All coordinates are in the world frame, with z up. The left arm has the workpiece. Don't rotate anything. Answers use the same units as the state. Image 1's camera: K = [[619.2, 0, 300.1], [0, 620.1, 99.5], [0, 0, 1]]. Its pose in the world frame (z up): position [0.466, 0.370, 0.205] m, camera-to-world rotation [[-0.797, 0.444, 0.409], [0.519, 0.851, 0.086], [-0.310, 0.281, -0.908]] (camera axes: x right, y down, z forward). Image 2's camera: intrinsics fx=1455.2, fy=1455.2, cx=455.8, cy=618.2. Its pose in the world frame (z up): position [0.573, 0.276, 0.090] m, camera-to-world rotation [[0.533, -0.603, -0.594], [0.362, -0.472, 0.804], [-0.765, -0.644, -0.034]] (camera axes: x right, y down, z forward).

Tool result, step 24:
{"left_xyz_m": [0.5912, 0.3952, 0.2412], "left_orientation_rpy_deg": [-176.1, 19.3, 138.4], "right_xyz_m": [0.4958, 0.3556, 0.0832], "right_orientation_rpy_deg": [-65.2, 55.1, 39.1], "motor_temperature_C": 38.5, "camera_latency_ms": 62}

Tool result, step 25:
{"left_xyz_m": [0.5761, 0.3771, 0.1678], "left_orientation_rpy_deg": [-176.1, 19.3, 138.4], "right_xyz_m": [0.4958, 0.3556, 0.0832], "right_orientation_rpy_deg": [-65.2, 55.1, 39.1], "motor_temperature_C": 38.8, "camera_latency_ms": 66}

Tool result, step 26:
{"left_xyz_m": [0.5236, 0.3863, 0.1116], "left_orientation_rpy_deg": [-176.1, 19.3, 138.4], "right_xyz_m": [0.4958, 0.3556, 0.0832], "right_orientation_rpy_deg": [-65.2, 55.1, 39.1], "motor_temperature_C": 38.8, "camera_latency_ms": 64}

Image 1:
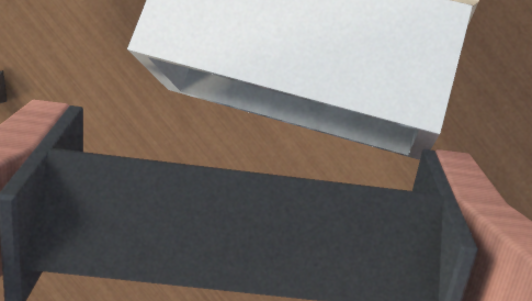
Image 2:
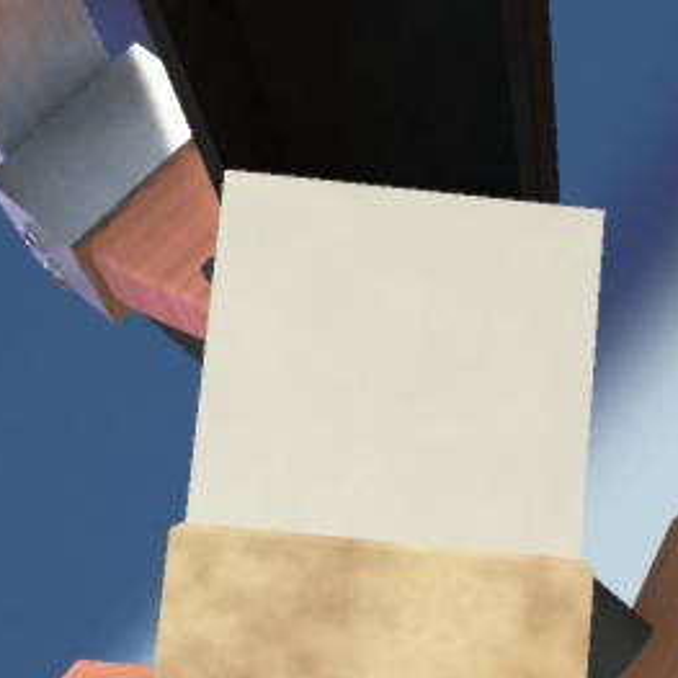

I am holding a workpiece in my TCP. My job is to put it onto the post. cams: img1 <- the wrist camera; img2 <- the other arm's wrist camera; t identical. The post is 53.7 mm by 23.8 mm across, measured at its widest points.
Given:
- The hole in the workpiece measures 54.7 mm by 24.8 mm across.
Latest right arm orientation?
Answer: [-65.2, 55.1, 39.1]

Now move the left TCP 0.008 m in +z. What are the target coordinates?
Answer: [0.5236, 0.3863, 0.1196]

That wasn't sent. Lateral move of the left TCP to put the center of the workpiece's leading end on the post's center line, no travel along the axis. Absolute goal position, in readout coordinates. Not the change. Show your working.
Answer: Now at [0.5236, 0.3863, 0.1116]
Move by [0.0012, 0.0024, -0.0038]
x: 0.5236 + 0.0012 = 0.5248
y: 0.3863 + 0.0024 = 0.3887
z: 0.1116 - 0.0038 = 0.1078
Answer: [0.5248, 0.3887, 0.1078]

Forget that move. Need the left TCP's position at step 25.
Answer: [0.5761, 0.3771, 0.1678]
